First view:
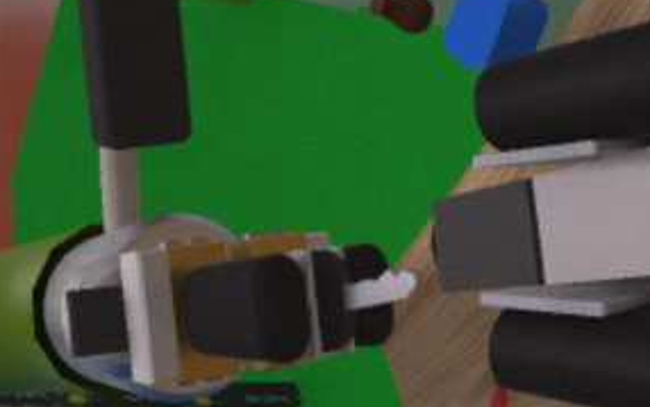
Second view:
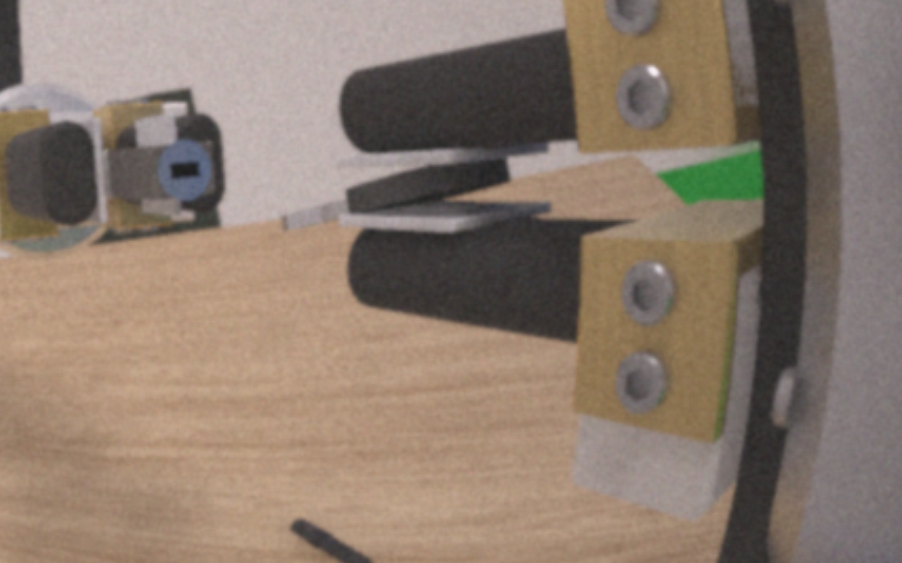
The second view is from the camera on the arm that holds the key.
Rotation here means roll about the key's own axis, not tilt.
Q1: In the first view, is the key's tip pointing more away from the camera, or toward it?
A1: Toward
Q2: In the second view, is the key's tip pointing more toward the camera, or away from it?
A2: Away
